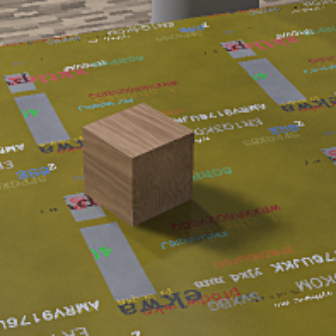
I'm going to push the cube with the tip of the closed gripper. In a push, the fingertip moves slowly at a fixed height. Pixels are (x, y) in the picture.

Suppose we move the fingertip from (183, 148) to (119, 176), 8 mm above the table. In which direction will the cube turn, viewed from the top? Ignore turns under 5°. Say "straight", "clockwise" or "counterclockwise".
counterclockwise
